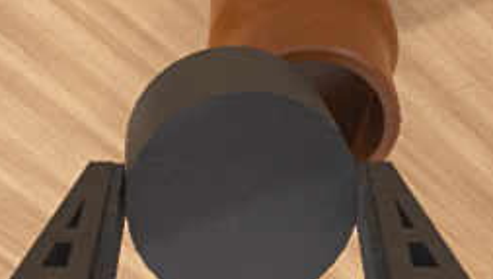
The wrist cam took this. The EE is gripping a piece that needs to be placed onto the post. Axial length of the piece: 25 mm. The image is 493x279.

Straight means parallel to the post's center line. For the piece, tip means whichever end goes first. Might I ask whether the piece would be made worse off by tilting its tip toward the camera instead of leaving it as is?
No
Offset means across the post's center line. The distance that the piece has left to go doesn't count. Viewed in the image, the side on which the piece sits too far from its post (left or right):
Left
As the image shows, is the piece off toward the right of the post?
No
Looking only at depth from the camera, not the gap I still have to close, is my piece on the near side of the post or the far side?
It's on the near side.
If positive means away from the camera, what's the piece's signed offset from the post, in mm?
-1.5 mm
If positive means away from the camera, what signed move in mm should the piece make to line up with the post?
+1.5 mm
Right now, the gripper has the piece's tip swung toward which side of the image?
Left
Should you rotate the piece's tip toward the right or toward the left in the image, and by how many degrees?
Toward the right, 7°
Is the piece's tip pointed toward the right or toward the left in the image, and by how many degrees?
Toward the left, 7°
